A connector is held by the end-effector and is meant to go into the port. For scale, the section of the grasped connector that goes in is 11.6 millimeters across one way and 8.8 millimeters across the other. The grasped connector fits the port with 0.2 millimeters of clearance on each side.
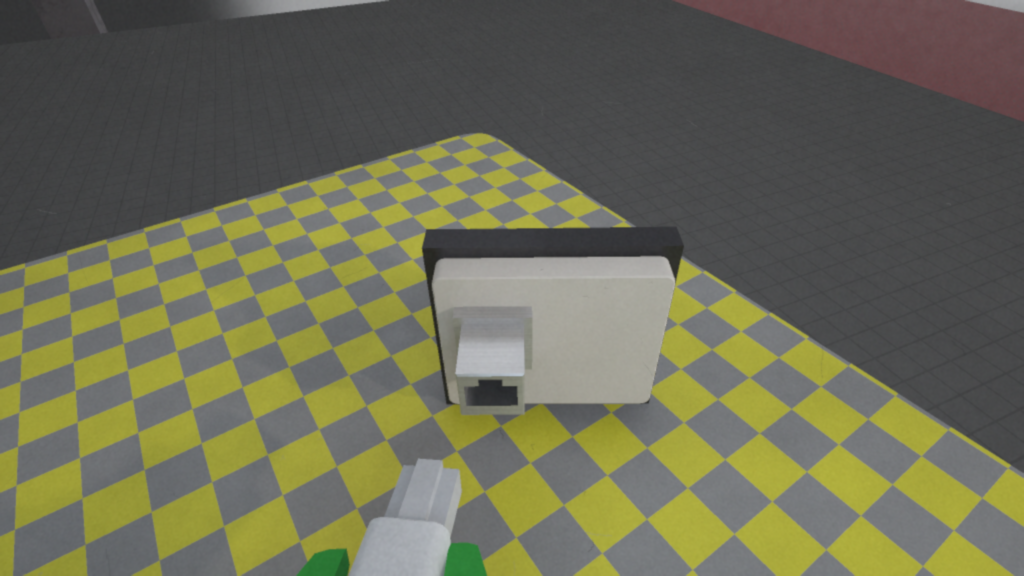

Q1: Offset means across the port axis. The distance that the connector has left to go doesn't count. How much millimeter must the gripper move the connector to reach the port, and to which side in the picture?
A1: 11 mm to the right

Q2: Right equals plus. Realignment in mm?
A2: 11 mm

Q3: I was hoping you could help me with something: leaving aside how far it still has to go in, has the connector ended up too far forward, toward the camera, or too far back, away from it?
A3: back

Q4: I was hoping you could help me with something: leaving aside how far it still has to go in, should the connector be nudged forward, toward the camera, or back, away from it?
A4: forward

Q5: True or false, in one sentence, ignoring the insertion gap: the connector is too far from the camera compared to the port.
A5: True, it is too far from the camera.

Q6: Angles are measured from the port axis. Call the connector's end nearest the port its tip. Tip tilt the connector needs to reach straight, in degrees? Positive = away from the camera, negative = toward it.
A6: -9°

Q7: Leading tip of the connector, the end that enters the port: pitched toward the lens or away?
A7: Away

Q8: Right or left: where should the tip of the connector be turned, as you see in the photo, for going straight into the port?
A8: left
